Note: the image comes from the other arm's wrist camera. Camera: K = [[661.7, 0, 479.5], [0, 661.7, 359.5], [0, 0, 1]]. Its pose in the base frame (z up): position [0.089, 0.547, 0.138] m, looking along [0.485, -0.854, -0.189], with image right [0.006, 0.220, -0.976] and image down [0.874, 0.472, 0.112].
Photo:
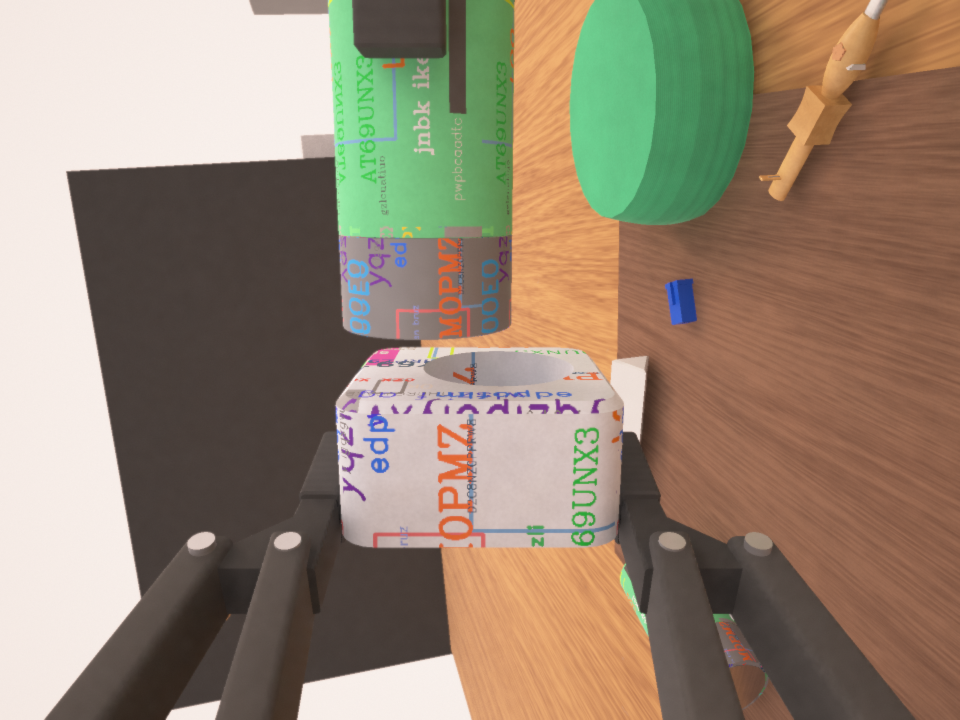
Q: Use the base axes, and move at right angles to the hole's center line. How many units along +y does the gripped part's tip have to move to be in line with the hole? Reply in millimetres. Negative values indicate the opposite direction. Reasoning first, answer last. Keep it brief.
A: Move right ≈ 14.7 mm, along [0.01, 0.20, -0.98]
Move farther from the camera ≈ 14.2 mm, along [0.28, -0.94, -0.19]
y: 14.7 × 0.2 + 14.2 × -0.94 = -10.4 mm
Answer: -10.4
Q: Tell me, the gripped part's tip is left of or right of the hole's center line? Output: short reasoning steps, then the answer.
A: Tip at (428, 325), hole at (498, 366)
Gap along the axis ≈ 11.9 mm
Pushed straight in, it lands at (429, 383)
Its miss has a component of 69.3 px left
Scale that way ≈ 4.7 px/mm
Offset = 69.3 / 4.7 = 14.7 mm
Answer: Left
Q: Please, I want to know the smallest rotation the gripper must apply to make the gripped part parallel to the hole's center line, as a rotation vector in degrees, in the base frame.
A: [0, 0, 0]
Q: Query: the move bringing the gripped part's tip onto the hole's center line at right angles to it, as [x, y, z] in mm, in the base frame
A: [4.1, -10.4, -17.1]
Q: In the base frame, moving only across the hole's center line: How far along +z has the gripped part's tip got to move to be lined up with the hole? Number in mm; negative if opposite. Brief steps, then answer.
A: Move right ≈ 14.7 mm, along [0.01, 0.20, -0.98]
Move farther from the camera ≈ 14.2 mm, along [0.28, -0.94, -0.19]
z: 14.7 × -0.98 + 14.2 × -0.19 = -17.1 mm
Answer: -17.1
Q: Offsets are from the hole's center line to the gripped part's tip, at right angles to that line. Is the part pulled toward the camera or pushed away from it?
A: pulled
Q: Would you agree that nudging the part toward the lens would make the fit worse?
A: Yes
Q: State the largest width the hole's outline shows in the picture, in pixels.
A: 150
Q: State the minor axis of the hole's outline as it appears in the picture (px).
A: 35
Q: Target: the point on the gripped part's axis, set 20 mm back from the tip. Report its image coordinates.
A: (426, 222)
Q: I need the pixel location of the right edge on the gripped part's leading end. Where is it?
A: (510, 324)
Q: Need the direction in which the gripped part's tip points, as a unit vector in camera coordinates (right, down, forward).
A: [0.00, 0.97, 0.22]
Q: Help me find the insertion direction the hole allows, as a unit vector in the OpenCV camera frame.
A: [0.00, 0.97, 0.22]
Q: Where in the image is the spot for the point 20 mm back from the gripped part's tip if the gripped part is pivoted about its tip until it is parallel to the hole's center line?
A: (426, 222)
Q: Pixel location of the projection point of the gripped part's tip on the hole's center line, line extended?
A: (498, 313)
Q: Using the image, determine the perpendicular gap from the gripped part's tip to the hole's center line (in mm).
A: 20.5
